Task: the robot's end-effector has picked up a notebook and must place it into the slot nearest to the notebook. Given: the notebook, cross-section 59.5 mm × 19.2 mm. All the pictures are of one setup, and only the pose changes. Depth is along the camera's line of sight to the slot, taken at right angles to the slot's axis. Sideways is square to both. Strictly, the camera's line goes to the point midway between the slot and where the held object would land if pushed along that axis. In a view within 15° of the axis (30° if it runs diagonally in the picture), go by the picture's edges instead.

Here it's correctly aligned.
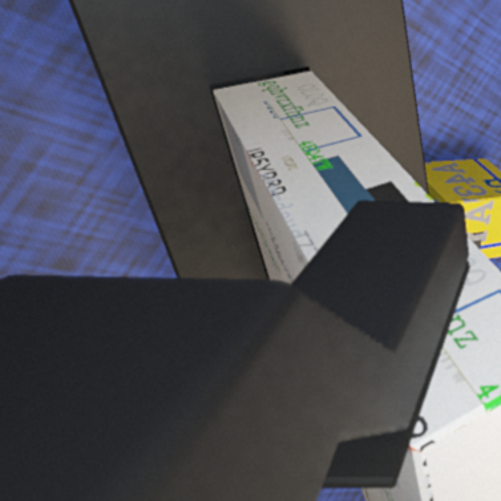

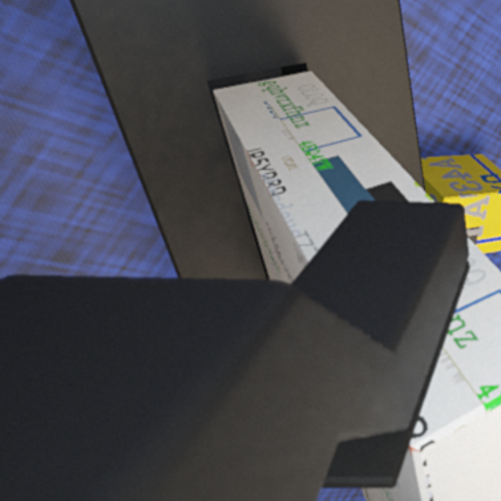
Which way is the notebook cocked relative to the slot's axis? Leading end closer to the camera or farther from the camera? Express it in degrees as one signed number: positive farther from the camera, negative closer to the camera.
1
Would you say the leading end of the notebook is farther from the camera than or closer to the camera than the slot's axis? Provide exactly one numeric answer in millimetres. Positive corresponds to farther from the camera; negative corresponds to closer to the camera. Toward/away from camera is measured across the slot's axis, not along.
0.1
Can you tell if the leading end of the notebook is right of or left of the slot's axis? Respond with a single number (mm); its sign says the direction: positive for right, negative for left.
-0.1
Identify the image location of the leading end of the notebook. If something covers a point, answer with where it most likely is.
(292, 192)
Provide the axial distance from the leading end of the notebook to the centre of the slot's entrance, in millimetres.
4.8 mm

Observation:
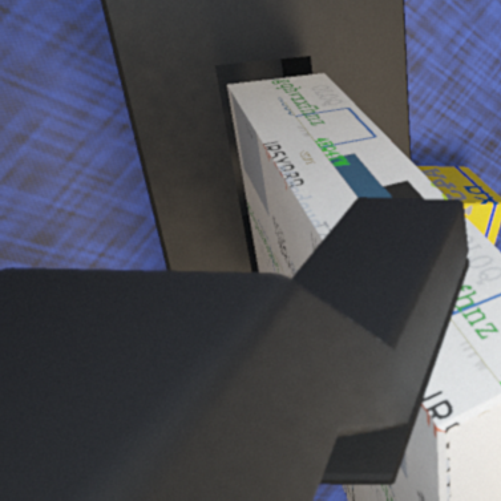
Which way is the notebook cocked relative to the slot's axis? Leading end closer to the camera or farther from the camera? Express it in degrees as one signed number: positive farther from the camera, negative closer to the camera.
0
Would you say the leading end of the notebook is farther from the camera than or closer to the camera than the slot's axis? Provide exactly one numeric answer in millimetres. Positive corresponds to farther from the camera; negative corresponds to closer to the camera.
0.1
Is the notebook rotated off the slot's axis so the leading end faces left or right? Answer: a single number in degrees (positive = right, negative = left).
0
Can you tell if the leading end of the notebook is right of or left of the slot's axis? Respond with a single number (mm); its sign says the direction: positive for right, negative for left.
-0.1
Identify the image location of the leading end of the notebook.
(292, 193)
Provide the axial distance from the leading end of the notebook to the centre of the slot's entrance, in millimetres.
11.7 mm

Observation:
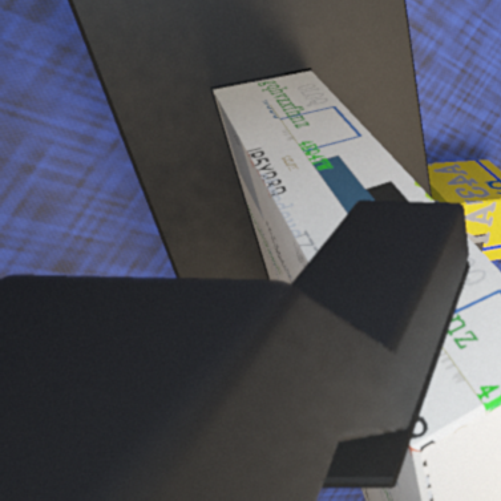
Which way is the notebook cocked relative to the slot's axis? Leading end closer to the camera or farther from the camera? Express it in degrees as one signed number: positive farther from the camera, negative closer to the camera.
0
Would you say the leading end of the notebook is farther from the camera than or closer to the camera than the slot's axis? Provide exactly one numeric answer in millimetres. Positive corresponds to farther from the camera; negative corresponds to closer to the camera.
0.2
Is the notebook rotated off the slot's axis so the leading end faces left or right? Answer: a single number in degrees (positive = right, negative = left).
0
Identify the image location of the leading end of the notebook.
(292, 192)
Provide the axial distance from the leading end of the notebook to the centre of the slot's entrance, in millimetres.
0.2 mm

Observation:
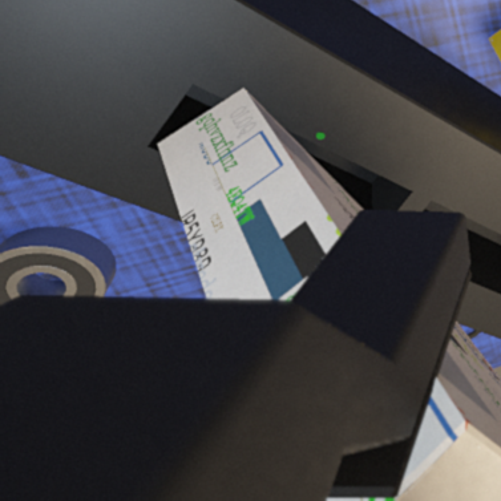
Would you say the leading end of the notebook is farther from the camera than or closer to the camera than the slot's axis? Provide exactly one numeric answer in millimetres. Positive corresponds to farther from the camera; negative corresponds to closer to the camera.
-2.2
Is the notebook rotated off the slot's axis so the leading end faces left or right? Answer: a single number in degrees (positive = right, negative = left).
-18
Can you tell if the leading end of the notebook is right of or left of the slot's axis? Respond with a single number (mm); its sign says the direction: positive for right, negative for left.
1.5
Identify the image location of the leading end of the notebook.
(294, 199)
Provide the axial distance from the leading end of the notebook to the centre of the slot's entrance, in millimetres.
17.8 mm
